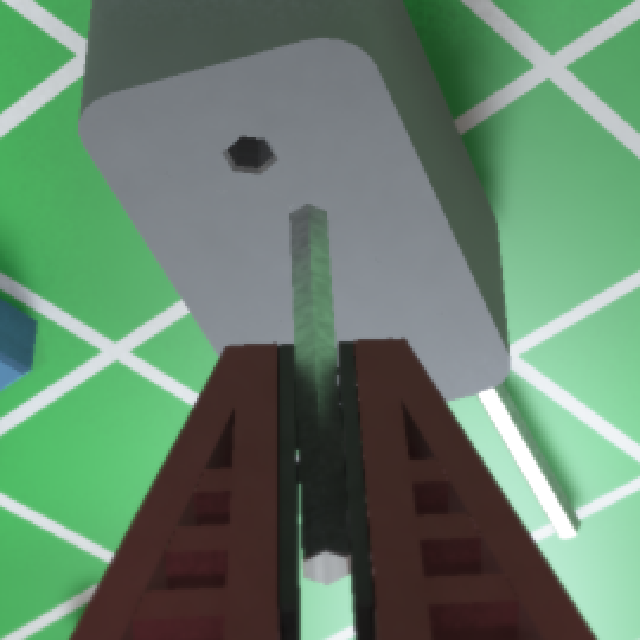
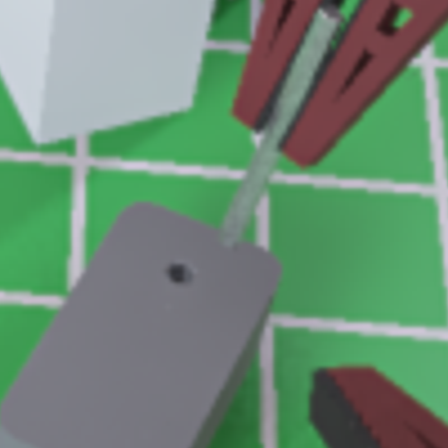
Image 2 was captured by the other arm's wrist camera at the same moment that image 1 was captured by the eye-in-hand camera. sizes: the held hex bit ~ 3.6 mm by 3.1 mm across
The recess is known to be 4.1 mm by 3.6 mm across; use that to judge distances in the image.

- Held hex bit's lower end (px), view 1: [308, 220]
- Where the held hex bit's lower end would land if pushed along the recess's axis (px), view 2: [216, 283]
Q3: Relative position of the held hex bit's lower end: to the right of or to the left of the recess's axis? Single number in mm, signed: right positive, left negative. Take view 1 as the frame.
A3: 5.0
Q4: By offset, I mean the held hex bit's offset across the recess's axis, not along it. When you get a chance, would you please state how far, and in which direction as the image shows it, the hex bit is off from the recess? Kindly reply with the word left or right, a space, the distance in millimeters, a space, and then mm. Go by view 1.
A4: right 5.0 mm
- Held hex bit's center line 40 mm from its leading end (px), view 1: [325, 557]
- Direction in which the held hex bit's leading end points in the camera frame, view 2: [-0.20, 0.67, 0.72]
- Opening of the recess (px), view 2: [180, 272]
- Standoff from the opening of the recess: 10.2 mm
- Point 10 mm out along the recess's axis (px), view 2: [190, 229]
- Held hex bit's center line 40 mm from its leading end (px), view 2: [329, 19]
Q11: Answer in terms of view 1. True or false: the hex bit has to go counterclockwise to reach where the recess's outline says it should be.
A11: True.
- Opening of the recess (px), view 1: [250, 155]
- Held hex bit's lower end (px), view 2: [228, 240]
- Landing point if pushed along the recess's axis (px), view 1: [308, 134]
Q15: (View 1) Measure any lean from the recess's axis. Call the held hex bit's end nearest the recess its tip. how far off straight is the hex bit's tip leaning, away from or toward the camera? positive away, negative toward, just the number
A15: +13°
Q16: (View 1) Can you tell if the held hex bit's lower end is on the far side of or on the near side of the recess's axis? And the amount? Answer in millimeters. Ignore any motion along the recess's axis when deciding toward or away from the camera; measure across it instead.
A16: Near side, 2.6 mm
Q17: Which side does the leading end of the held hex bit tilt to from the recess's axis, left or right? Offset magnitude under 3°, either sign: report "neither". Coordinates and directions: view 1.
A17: neither
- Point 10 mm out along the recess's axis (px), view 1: [248, 239]
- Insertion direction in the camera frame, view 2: [-0.02, 0.58, 0.81]
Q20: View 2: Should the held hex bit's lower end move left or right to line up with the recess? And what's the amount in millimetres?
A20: Left, 5.6 mm
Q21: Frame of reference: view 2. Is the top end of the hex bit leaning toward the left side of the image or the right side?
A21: Right side
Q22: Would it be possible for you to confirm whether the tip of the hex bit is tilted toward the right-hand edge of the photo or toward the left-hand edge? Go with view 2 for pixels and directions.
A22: It is tilted toward the left-hand edge.
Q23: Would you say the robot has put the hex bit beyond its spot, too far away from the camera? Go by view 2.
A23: No
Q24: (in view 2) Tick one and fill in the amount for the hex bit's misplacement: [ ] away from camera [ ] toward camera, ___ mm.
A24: Toward camera, 0.6 mm
